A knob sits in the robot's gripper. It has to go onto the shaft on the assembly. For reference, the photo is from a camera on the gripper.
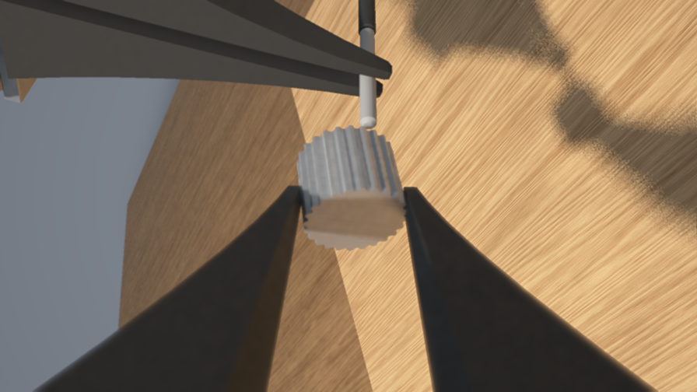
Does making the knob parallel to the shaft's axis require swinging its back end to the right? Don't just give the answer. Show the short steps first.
Leading end at (345, 160)
20 mm back along its center line: (354, 212)
If it were straight, that would be at (344, 213)
The difference has a component of 10.3 px to the right
At about 3.54 px/mm, that's 10.3 / 3.54 = 2.9 mm
Its back end leans asin(2.9 / 20) = 8° that way, so its leading end points to the left
Answer: no

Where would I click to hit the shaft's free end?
(368, 125)

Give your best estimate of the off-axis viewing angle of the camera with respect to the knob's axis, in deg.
48

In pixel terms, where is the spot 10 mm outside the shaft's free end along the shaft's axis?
(368, 148)

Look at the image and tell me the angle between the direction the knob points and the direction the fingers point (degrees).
31

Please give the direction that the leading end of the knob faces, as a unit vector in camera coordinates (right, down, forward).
[-0.13, -0.78, 0.61]

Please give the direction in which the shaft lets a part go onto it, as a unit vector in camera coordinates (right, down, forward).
[0.01, -0.79, 0.62]

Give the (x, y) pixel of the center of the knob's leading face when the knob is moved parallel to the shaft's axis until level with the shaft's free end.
(346, 125)
